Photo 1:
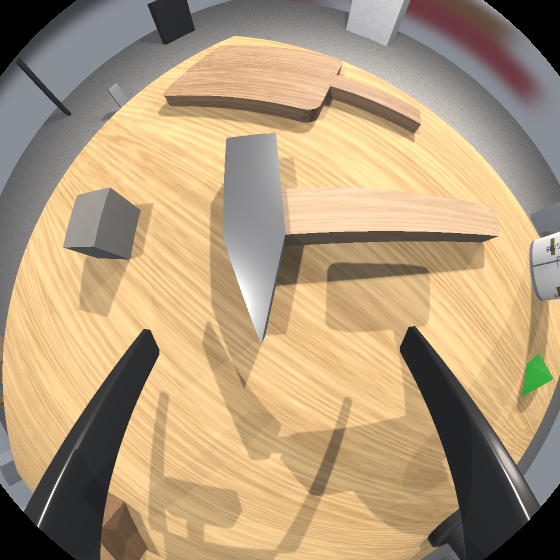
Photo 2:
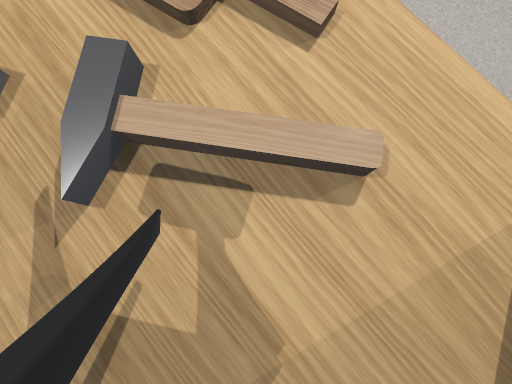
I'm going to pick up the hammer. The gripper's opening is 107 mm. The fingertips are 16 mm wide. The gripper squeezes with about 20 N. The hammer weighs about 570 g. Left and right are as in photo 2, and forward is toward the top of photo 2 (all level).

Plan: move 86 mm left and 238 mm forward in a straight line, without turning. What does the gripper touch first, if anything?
The plastic cube
